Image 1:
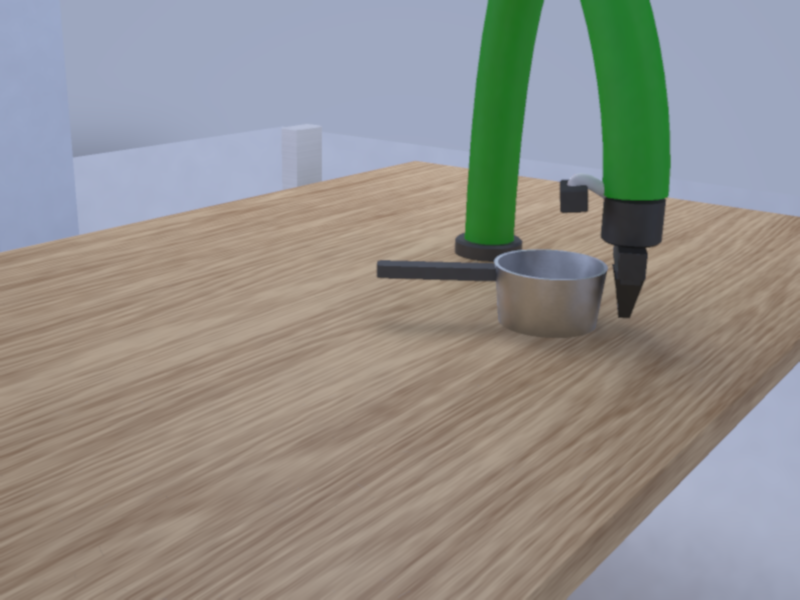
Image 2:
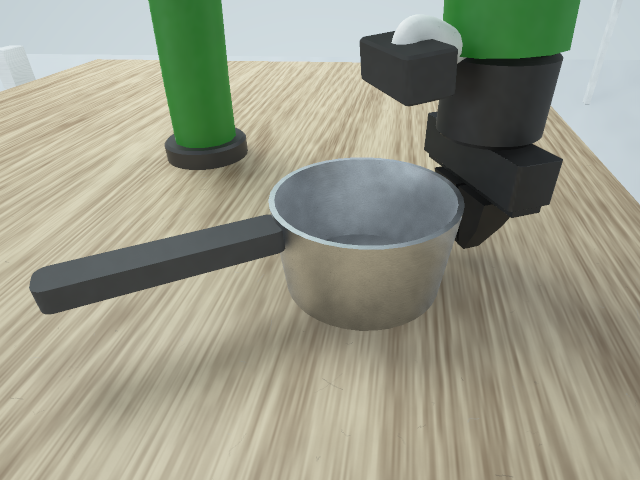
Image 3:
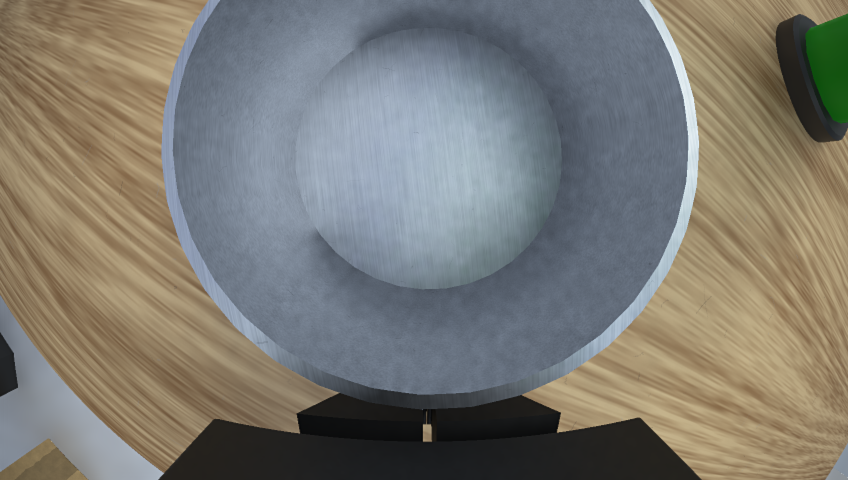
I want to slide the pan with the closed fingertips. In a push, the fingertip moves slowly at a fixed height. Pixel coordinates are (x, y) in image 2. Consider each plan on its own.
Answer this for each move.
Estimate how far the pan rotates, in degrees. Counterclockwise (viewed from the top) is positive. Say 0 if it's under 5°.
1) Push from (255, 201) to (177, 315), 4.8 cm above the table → 30
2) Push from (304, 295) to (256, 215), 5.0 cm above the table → -35
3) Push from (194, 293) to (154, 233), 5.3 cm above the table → -25
